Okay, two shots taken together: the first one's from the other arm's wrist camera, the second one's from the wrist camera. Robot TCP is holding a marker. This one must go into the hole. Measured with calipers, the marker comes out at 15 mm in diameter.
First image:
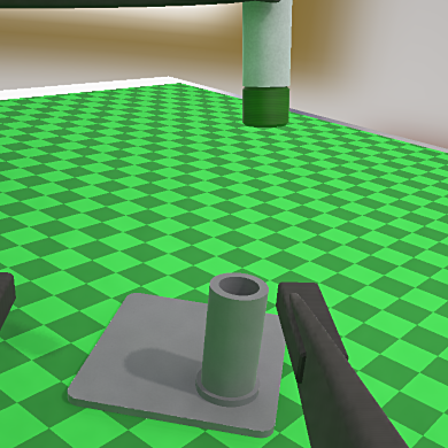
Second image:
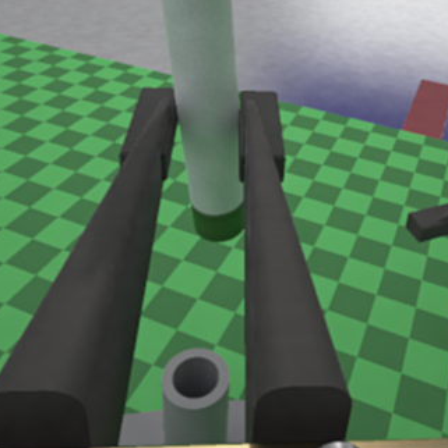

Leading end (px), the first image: (265, 125)
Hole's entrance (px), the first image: (239, 285)
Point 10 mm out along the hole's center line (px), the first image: (242, 262)
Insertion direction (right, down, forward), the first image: [-0.10, 0.87, 0.48]
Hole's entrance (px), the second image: (195, 377)
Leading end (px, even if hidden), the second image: (220, 224)
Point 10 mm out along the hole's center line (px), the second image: (195, 357)
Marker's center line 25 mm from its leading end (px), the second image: (213, 159)
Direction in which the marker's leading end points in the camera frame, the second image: [0.01, 0.81, 0.59]
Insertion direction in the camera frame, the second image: [-0.07, 0.88, 0.47]
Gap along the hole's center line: 62.9 mm
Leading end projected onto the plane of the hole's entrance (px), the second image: (217, 366)
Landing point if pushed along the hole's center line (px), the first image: (244, 295)
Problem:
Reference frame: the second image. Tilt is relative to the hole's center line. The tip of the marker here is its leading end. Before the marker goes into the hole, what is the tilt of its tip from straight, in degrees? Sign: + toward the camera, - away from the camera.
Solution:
-7°
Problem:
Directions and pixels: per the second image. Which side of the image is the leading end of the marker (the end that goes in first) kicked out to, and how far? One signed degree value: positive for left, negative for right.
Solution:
-5°
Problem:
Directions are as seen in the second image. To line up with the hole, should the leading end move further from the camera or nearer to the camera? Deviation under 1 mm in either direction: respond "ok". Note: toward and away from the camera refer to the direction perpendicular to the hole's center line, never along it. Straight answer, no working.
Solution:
Nearer
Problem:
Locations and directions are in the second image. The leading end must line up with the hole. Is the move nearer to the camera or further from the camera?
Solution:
Nearer
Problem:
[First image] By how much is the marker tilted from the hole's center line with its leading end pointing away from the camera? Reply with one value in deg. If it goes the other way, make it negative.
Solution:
-6
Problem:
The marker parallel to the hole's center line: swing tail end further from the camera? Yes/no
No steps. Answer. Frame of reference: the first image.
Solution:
No
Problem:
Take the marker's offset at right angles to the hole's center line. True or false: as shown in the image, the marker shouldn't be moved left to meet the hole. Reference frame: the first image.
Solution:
False
